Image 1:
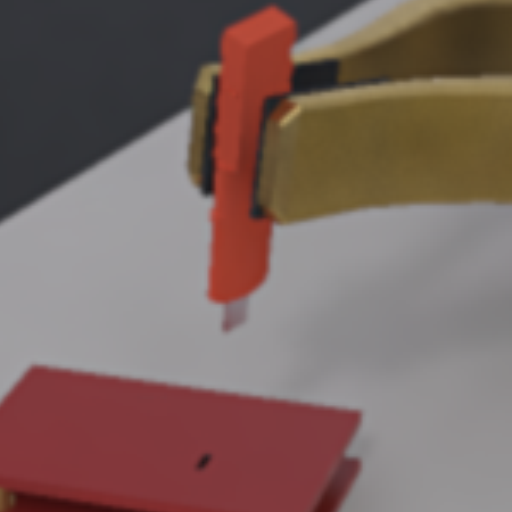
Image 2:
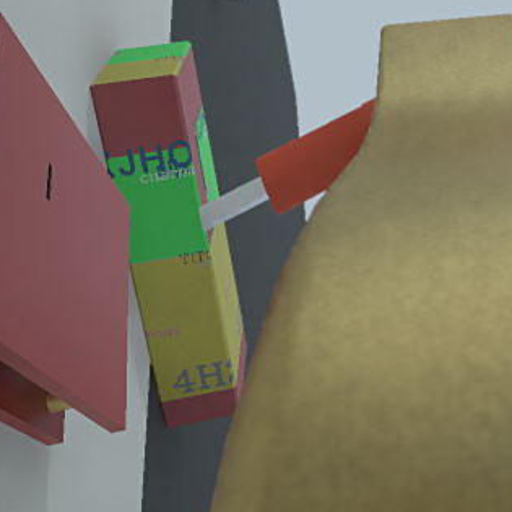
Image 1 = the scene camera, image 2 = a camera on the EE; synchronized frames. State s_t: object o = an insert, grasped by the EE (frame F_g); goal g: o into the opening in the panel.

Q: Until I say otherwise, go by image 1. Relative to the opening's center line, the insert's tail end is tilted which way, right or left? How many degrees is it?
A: right, 4 degrees

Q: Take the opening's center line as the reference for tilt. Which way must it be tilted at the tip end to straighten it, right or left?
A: right

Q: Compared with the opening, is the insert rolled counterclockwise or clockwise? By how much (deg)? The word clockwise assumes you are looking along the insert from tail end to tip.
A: Hard to tell from this view: somewhere between 48 degrees clockwise and 20 degrees clockwise. A closer look or another angle would help.

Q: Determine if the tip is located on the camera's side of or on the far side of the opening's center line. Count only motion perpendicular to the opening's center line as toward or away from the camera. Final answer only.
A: far side

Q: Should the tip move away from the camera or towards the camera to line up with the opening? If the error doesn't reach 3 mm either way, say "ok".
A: towards

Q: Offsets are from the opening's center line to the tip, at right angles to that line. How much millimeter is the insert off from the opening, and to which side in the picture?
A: 5 mm to the right

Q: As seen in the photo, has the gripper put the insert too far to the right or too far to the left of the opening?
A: It has put it too far to the right.

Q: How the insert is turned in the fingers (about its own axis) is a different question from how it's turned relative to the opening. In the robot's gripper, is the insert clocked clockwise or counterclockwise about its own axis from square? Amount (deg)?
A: Unclear from this view: somewhere between 6 degrees clockwise and 22 degrees counterclockwise. A closer look or another angle would help.

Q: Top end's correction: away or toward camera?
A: away

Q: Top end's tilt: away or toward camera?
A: toward
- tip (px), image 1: [234, 326]
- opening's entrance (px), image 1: [203, 462]
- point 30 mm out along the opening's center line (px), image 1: [201, 273]
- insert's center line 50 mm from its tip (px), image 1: [258, 46]
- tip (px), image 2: [202, 219]
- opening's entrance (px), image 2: [49, 182]
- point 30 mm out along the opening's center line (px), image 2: [301, 144]
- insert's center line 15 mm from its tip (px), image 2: [318, 159]
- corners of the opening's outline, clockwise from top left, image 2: [49, 164], [52, 167], [49, 200], [46, 197]
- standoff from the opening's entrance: 1.8 cm
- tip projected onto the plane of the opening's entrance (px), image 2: [38, 245]
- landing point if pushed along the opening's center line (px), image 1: [235, 435]
